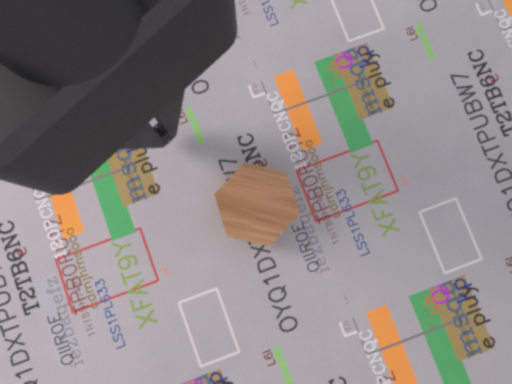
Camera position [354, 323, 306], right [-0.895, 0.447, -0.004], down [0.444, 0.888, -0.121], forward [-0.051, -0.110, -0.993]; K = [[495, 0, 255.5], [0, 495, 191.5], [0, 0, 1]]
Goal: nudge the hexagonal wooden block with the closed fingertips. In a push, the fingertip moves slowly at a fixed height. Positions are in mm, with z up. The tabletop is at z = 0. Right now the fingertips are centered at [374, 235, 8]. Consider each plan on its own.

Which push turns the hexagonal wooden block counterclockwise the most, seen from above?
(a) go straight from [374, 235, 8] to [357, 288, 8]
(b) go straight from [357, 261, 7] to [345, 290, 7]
(a)

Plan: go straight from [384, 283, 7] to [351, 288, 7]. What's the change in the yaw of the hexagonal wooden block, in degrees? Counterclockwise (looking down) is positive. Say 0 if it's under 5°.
-15

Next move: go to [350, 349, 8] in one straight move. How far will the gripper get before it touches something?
About 43 mm

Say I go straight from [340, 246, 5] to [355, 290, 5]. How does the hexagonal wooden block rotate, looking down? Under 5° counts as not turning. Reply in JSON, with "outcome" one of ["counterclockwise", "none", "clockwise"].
{"outcome": "counterclockwise"}

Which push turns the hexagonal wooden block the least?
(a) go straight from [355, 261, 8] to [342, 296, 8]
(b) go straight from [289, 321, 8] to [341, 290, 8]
(a)

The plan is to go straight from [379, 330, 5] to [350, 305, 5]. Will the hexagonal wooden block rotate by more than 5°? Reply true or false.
false

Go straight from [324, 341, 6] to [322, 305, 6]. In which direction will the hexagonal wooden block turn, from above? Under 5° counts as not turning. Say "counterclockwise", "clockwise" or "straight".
counterclockwise

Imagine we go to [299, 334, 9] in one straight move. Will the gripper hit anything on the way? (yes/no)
yes

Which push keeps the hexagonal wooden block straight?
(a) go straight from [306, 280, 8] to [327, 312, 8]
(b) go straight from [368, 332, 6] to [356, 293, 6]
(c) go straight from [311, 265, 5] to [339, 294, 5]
(c)
